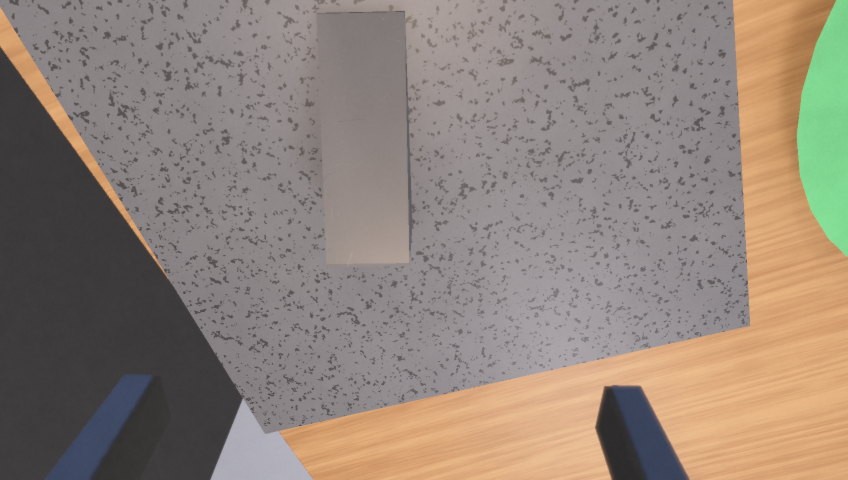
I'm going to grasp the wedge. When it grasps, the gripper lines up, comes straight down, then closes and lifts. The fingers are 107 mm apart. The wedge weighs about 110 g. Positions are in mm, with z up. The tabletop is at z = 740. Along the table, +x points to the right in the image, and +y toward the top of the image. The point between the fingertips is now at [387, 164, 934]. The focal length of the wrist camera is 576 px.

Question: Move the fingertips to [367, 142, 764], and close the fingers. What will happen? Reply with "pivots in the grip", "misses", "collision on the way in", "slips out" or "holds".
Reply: holds
